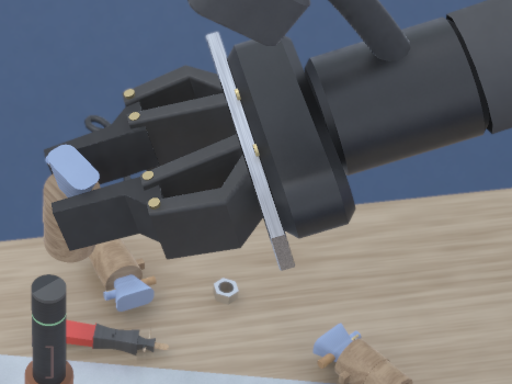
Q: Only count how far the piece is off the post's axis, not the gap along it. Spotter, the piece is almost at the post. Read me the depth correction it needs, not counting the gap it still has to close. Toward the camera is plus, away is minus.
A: +1.3 mm

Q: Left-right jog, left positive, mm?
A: 8.9 mm

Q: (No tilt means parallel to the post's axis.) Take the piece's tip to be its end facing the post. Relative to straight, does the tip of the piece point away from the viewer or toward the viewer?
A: away
